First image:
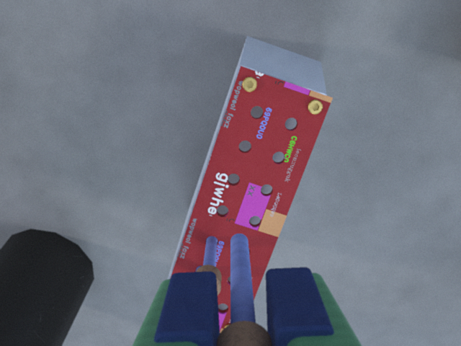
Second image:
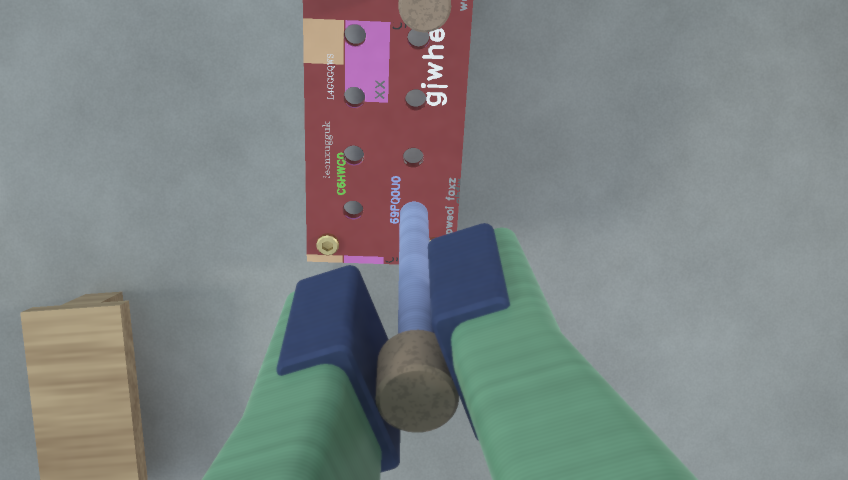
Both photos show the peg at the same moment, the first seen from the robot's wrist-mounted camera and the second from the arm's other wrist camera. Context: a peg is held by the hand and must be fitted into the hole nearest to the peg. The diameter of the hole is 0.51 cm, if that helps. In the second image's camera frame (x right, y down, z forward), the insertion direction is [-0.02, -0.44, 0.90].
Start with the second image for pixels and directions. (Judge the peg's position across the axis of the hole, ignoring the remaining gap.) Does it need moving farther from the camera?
No.
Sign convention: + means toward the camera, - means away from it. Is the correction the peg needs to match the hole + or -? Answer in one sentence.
The correction is +.
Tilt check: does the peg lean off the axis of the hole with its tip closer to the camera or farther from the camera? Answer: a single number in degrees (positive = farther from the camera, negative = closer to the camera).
0
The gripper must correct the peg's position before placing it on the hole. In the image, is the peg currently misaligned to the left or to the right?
To the left
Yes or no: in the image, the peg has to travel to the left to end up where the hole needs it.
No
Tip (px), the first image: x=239, y=241
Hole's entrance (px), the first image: x=233, y=179
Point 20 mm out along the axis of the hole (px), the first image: x=233, y=194
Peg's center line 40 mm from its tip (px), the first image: x=243, y=329
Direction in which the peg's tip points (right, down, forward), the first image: [0.00, -0.25, 0.97]
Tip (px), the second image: x=413, y=213
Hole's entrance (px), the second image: x=415, y=100
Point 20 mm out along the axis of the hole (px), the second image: x=416, y=127
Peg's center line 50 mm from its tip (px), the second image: x=417, y=388
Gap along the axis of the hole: 64.2 mm
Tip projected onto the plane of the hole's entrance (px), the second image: x=411, y=102
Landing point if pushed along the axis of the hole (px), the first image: x=236, y=178
